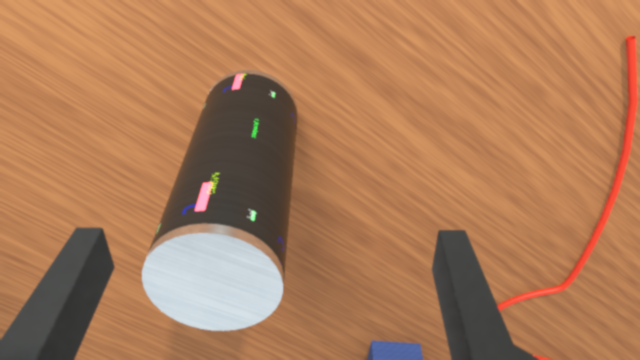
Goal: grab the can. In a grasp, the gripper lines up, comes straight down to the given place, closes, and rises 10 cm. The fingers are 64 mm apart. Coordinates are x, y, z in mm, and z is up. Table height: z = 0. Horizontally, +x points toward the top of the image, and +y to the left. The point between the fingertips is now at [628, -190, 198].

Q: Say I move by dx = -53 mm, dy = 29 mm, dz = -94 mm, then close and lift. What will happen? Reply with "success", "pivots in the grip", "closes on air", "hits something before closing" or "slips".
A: slips
